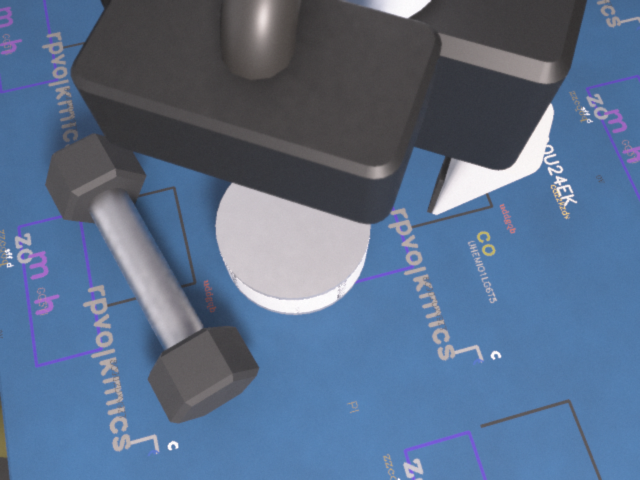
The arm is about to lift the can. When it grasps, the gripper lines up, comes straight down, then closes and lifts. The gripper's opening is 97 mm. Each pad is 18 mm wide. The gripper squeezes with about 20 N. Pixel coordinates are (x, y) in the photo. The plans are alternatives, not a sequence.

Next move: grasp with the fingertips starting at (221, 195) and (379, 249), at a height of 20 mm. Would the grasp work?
Yes.

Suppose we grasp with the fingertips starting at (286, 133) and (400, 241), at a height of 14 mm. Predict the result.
It slips out as the fingers close.

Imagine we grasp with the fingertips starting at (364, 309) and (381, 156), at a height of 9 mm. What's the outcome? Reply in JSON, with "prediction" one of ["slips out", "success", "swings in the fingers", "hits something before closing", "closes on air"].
{"prediction": "slips out"}

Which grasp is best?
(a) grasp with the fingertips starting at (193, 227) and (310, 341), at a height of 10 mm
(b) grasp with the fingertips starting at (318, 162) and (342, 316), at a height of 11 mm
(b)

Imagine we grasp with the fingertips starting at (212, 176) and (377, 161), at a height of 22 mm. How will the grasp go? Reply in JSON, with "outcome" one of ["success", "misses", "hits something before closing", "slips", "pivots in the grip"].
{"outcome": "slips"}

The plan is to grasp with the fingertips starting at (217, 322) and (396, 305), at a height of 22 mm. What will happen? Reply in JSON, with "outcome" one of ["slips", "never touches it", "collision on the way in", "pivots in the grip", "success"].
{"outcome": "collision on the way in"}
